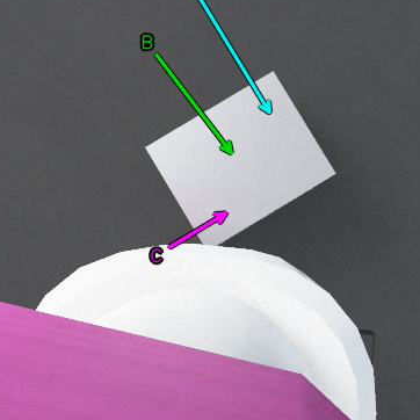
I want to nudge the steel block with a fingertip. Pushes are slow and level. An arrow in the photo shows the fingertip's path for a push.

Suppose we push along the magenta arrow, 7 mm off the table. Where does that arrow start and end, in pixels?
From (169, 246) to (225, 213)

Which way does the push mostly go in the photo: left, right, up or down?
right

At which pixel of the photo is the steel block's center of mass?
(241, 166)

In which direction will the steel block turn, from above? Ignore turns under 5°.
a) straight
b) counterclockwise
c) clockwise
b
